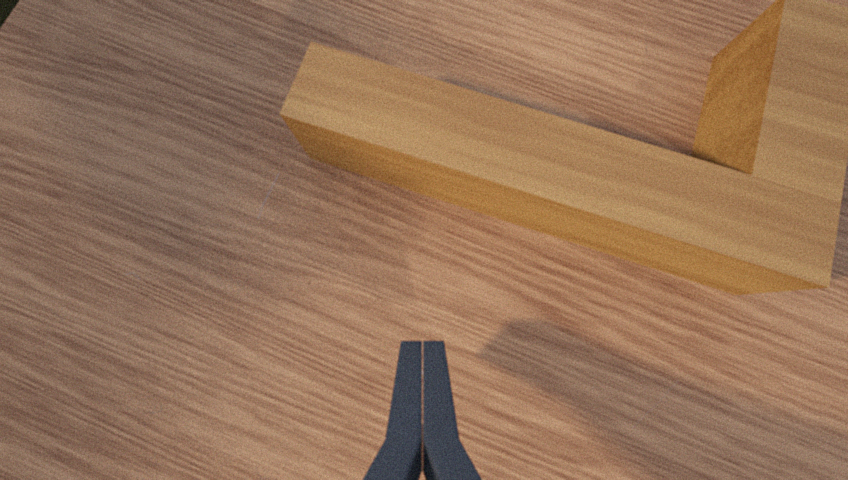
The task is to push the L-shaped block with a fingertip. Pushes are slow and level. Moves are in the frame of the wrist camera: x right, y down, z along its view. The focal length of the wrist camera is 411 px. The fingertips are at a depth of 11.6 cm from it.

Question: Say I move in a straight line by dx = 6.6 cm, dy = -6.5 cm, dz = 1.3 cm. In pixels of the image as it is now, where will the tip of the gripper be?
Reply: (632, 137)

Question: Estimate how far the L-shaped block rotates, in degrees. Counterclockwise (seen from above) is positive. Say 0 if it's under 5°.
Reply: 0

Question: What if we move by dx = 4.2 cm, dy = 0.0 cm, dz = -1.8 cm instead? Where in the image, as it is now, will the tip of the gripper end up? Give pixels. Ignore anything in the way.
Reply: (598, 379)

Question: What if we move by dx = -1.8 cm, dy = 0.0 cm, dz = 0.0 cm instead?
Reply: (357, 357)

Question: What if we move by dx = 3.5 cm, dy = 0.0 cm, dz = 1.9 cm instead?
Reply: (528, 341)

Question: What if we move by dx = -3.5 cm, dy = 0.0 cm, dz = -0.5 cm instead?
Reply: (291, 363)
